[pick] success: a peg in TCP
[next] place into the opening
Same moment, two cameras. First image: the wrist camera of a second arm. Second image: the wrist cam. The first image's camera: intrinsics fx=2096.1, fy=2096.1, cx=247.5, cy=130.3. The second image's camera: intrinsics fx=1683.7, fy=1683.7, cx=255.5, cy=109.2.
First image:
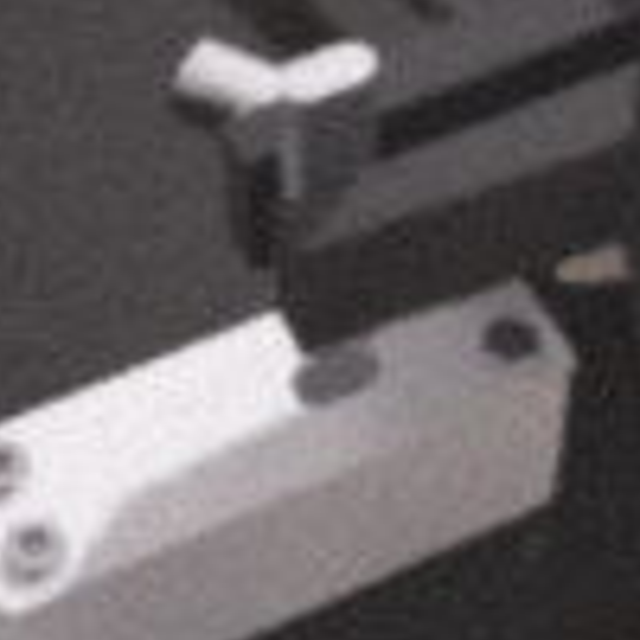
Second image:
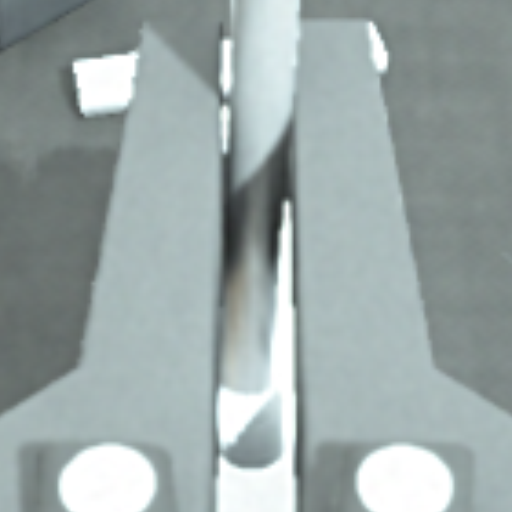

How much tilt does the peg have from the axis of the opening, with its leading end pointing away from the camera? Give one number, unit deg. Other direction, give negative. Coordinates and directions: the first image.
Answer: -1
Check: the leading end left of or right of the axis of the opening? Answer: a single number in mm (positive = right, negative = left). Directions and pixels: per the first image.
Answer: -0.1
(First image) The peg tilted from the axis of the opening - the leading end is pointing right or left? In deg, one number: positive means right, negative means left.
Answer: 1
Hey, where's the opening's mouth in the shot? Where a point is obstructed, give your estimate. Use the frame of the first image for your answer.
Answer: (335, 375)
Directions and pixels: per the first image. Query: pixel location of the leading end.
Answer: (334, 337)
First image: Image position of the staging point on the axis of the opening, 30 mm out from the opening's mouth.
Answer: (334, 191)
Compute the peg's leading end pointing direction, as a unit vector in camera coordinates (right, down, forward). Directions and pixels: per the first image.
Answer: [0.05, 0.66, 0.75]
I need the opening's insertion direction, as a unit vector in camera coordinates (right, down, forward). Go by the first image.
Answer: [0.04, 0.64, 0.77]
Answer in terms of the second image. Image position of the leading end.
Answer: (246, 355)
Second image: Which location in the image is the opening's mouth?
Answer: (251, 422)
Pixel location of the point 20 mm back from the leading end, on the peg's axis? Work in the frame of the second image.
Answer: (256, 164)
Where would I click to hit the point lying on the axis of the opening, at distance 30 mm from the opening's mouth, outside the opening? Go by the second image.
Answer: (255, 141)
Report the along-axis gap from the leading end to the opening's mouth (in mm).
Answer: 7.6
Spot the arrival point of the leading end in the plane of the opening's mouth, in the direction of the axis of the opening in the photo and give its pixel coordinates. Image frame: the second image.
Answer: (245, 418)
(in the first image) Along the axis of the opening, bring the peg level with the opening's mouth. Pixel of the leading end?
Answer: (334, 380)
